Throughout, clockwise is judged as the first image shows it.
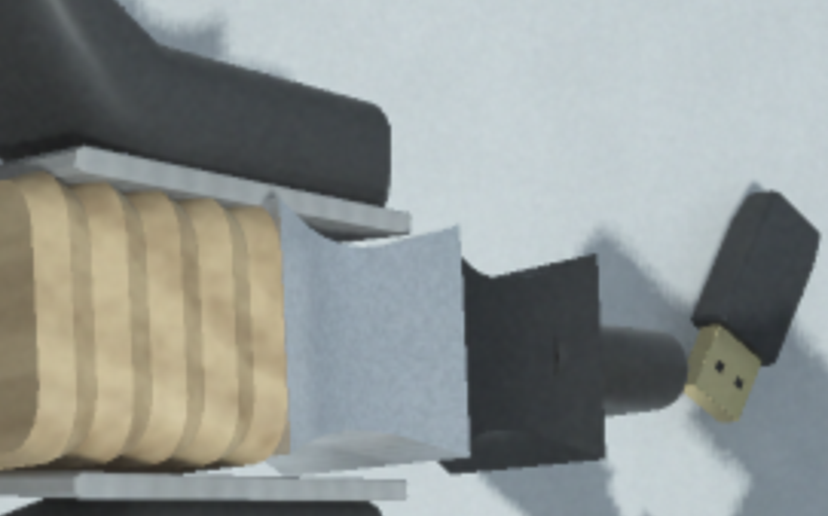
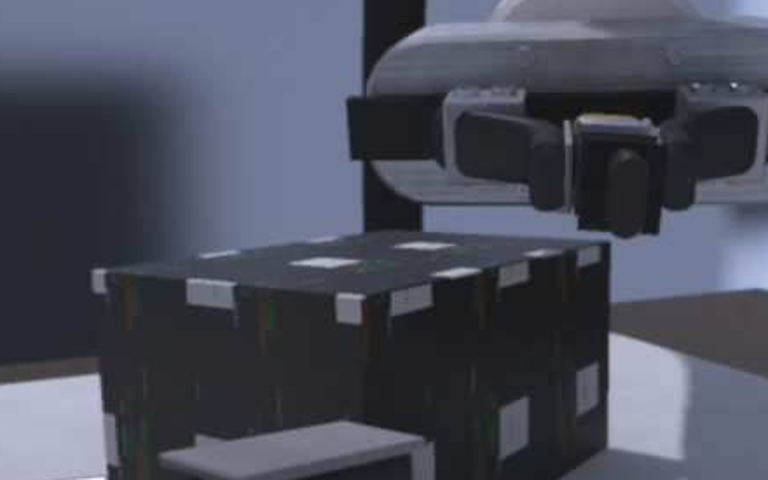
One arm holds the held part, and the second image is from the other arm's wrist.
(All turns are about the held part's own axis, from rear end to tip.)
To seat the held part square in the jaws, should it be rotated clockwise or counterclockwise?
Clockwise
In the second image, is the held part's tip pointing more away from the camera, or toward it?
Toward
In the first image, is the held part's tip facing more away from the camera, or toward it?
Away
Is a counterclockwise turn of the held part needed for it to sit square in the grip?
No
